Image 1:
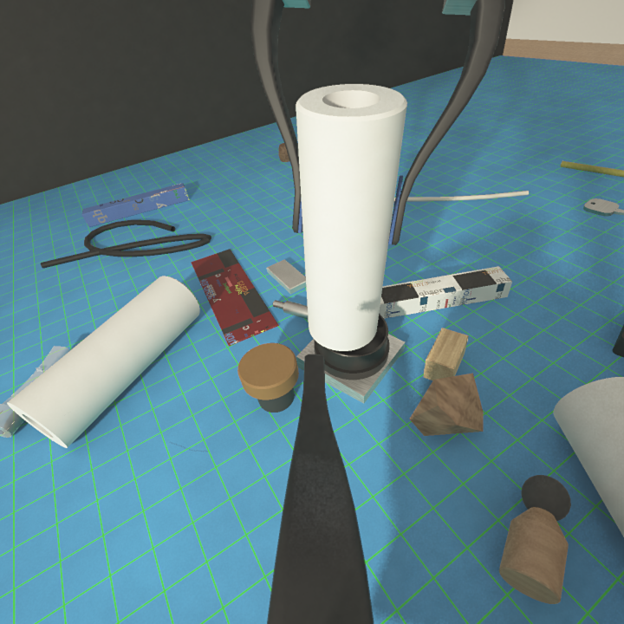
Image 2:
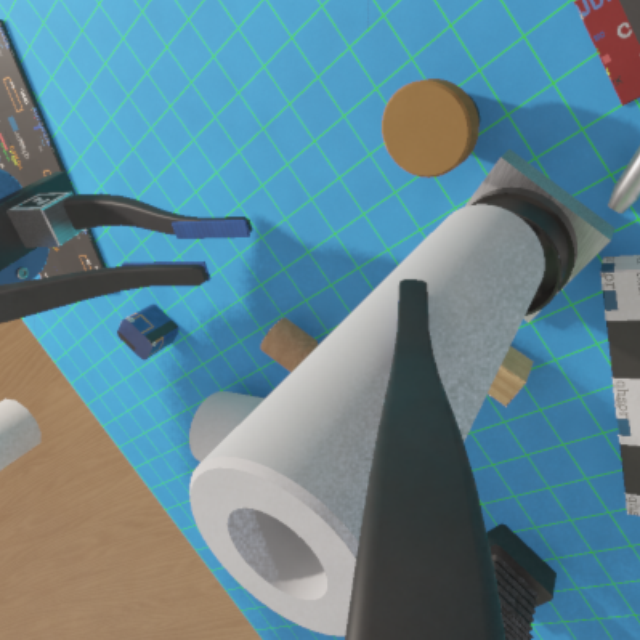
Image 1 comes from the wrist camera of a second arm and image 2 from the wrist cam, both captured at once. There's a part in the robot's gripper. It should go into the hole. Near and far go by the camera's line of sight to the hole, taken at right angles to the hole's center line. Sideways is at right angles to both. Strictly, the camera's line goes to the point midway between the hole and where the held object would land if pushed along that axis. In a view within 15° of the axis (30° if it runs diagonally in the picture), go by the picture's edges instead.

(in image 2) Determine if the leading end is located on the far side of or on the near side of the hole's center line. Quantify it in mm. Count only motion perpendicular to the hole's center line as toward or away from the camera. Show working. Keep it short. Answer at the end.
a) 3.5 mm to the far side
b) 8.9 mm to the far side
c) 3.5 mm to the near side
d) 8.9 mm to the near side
Image 2: leading end at (487,258), hole at (501,266)
Image 1: leading end at (342,324), hole at (352,328)
Let g be the gap along the axis, d the offset away from image 2's camera, and s the offset to the right in image 2
s ≈ -5.6 mm
In image 2 it looks 0.2 mm out along the axis: 0.51 g + 0.86 d + 0.02 s = 0.2
In image 1 it looks 1.9 mm out along the axis: 0.68 g - 0.33 d + 0.66 s = 1.9
Solving: g = 6.5 mm, d = -3.5 mm
So: c
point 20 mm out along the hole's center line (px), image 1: (353,303)
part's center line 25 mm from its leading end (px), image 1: (343,291)
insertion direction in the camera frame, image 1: [0.04, 0.70, 0.71]
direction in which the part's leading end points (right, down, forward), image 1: [0.04, 0.70, 0.71]
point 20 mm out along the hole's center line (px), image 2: (483,292)
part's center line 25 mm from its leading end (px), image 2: (462,292)
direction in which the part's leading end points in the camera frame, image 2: [0.43, -0.41, 0.81]
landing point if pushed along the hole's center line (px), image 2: (492,250)
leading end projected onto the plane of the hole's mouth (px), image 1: (342,332)
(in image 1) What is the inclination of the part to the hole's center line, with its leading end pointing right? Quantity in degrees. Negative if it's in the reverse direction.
-1
